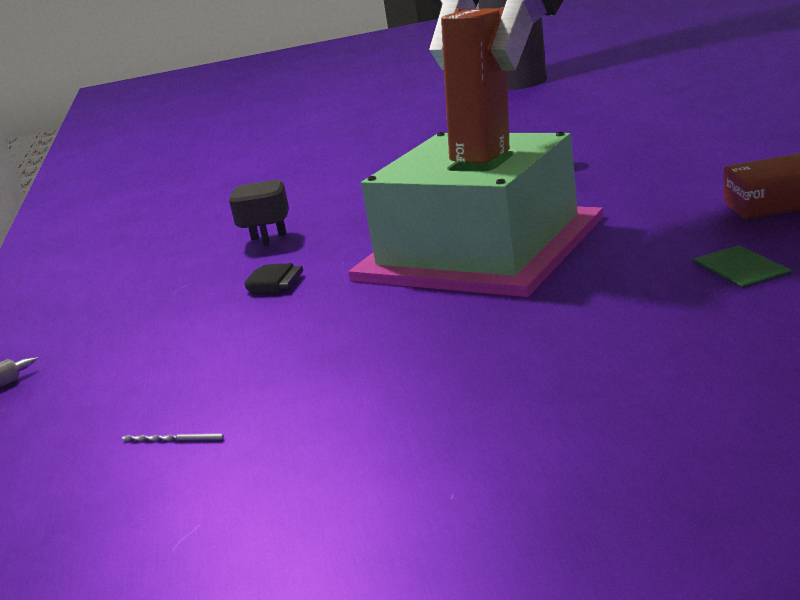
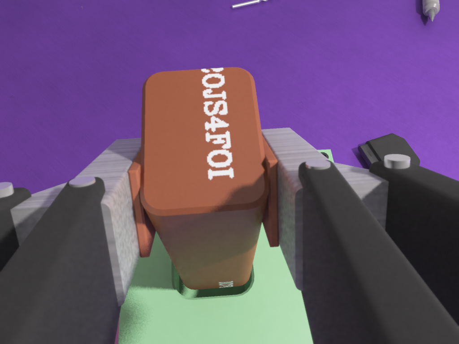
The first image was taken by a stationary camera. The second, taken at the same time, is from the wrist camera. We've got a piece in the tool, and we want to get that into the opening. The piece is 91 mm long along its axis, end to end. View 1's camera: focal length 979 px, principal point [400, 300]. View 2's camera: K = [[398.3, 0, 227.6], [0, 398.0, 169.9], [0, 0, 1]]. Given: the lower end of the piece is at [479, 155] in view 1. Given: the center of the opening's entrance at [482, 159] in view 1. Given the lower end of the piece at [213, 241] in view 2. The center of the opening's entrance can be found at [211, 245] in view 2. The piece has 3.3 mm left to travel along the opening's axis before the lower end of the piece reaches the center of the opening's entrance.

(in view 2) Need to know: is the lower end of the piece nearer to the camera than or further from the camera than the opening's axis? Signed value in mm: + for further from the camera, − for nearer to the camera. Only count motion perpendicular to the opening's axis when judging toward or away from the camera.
+0.2

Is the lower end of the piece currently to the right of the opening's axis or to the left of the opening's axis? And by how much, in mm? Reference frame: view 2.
1.2 mm right

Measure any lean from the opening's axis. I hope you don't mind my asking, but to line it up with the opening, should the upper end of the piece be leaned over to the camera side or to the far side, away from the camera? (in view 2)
Far side

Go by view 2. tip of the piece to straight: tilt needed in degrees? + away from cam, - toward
-4.5°

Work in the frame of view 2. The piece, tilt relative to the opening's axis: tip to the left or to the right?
right

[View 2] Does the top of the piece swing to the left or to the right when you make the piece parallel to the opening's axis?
right

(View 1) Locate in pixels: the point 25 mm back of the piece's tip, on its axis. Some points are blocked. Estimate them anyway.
[478, 117]

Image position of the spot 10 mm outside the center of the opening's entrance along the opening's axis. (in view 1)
[480, 145]

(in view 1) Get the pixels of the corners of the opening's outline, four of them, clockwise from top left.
[444, 170], [474, 149], [519, 149], [490, 171]

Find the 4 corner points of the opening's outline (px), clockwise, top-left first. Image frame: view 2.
[173, 202], [243, 198], [254, 292], [174, 298]

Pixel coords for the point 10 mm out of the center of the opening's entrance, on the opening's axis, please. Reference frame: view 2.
[211, 236]

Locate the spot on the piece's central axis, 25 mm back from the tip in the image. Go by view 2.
[211, 223]

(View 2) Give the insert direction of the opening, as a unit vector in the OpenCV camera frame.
[-0.04, 0.52, 0.86]

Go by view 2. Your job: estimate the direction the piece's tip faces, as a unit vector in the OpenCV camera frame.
[0.00, 0.45, 0.89]

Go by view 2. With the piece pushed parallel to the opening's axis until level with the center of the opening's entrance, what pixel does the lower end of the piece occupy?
[213, 244]

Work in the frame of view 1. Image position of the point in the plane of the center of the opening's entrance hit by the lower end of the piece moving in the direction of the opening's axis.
[480, 159]
